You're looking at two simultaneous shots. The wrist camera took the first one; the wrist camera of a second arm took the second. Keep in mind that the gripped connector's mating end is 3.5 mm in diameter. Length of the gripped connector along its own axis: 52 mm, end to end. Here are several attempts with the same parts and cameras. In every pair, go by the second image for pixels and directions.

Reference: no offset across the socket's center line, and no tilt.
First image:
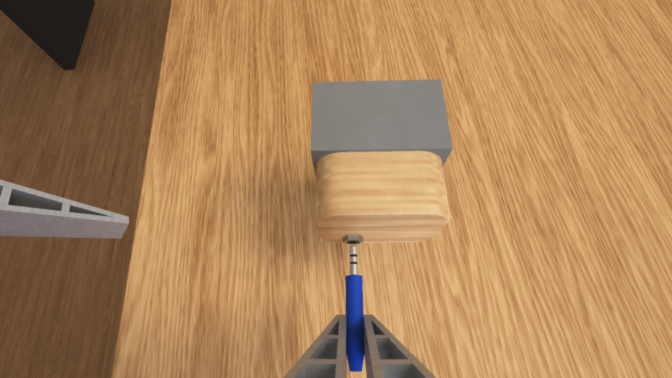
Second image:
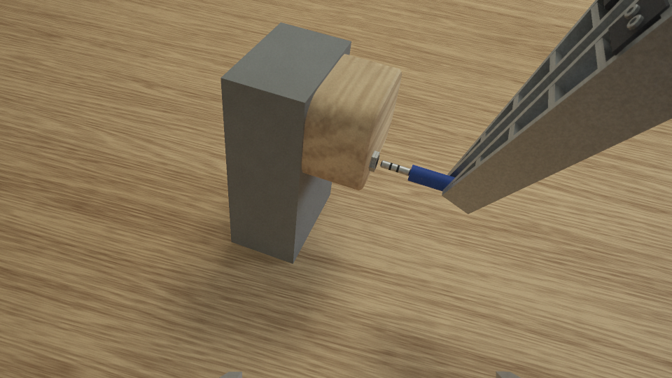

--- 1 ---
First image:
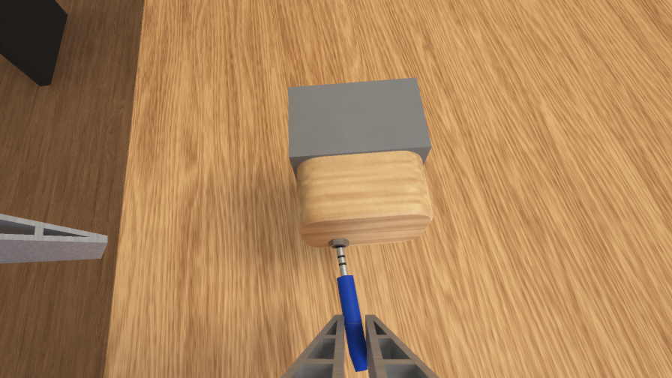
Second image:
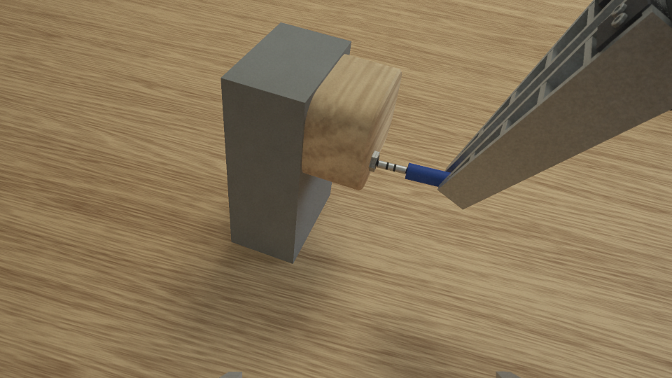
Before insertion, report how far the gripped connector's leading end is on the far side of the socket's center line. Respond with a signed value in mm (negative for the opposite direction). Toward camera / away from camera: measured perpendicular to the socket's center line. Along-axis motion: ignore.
+0.8
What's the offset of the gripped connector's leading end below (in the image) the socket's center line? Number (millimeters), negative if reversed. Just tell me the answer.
+0.6
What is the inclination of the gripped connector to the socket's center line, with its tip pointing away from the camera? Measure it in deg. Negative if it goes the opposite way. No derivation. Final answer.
-5
